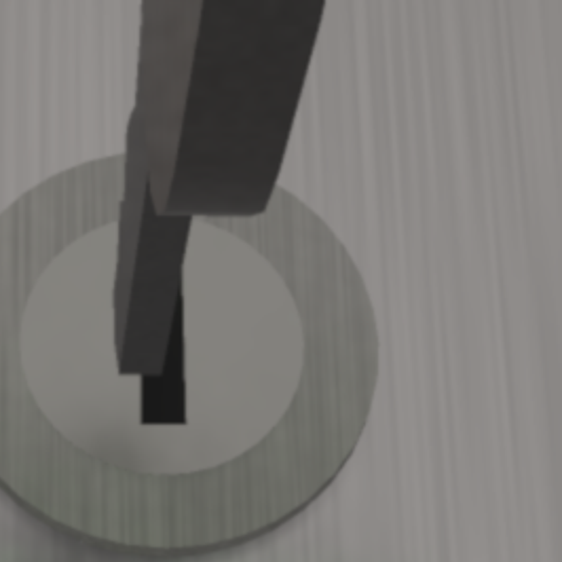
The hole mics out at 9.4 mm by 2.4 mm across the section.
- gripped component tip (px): [133, 315]
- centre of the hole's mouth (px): [161, 342]
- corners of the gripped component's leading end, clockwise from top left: [113, 290], [153, 290], [154, 341], [114, 341]
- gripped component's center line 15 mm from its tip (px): [159, 146]
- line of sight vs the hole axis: 26°
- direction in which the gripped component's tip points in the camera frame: [-0.02, 0.30, 0.95]
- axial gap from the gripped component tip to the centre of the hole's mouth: 8.4 mm
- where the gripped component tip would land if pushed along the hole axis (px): [124, 388]
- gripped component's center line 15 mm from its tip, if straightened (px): [156, 147]
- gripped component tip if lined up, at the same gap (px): [174, 266]

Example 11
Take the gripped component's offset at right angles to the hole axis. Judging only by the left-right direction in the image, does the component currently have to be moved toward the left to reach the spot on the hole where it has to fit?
No

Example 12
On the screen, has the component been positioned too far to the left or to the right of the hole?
It has been positioned too far to the left.

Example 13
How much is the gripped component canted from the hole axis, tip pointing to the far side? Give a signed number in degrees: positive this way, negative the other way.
0

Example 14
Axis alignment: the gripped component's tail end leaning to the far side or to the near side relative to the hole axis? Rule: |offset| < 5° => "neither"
neither

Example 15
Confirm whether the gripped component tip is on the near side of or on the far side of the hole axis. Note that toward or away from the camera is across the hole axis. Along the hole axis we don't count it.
near side

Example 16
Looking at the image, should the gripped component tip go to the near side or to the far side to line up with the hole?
far side
